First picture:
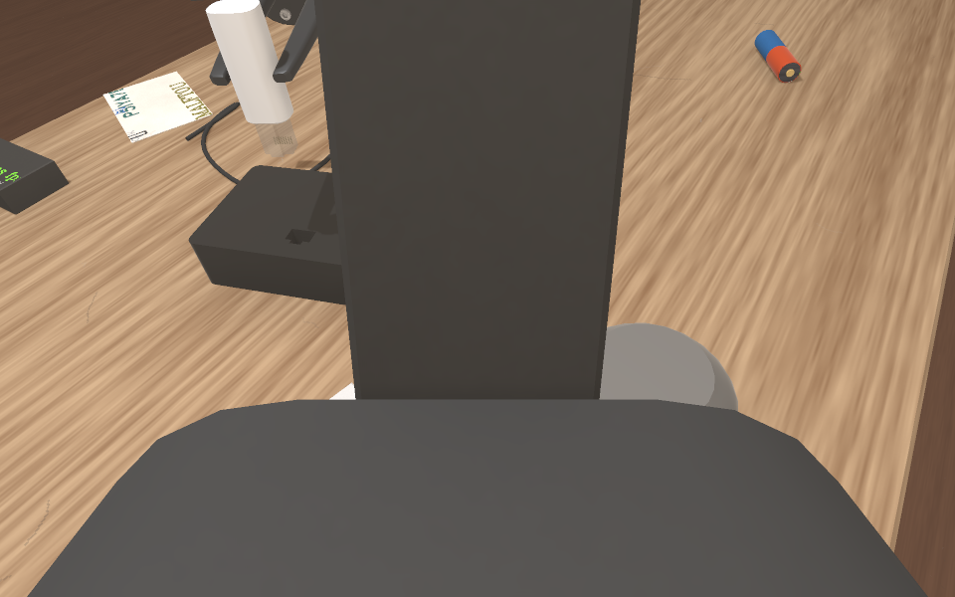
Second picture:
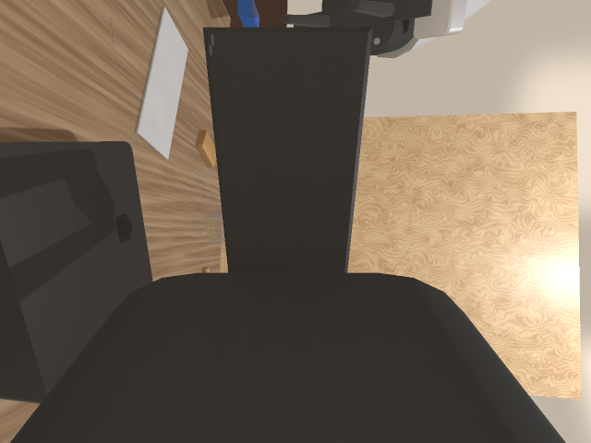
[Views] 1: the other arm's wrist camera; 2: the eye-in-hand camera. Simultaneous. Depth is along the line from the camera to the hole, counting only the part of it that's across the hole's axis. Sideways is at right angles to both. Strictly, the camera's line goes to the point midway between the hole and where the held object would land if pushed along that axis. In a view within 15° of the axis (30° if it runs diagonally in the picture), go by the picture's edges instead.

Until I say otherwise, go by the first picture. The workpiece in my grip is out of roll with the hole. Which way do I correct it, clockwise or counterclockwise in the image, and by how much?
Clockwise, by 9°.

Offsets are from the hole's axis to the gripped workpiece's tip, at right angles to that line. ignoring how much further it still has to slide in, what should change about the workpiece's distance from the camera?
make it closer

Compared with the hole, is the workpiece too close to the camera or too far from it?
Too far

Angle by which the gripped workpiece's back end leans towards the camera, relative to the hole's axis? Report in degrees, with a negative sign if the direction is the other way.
0
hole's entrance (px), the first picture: (300, 235)
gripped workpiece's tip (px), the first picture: (282, 150)
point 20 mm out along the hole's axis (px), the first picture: (287, 199)
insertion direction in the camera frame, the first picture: [0.06, 0.69, 0.72]
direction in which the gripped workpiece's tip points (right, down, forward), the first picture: [0.06, 0.69, 0.72]
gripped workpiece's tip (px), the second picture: (209, 226)
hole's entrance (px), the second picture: (123, 228)
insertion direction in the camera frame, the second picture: [-0.99, -0.02, 0.14]
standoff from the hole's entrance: 42.6 mm
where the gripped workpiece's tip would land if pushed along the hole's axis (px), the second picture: (117, 223)
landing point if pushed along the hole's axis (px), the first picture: (309, 231)
